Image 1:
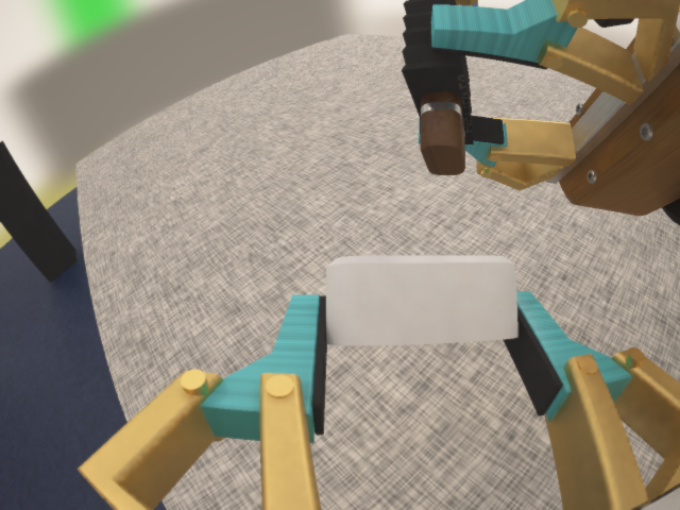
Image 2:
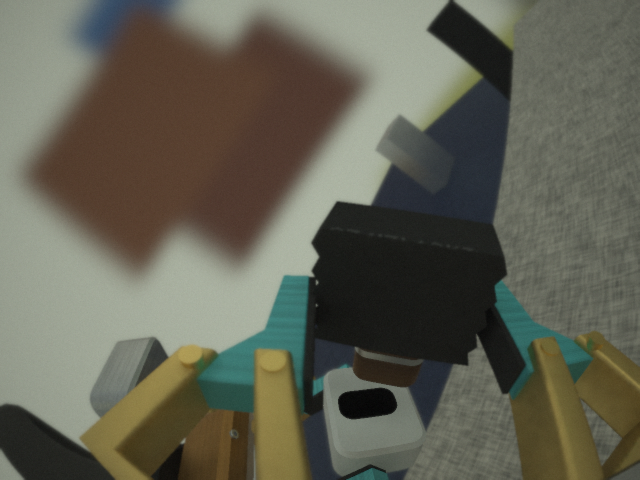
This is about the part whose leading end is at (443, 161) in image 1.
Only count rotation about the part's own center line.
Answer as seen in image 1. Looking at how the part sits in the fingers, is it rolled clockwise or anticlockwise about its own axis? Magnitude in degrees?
16 deg anticlockwise

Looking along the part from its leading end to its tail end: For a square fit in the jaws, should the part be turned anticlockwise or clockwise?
clockwise

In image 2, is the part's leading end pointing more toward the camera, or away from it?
away
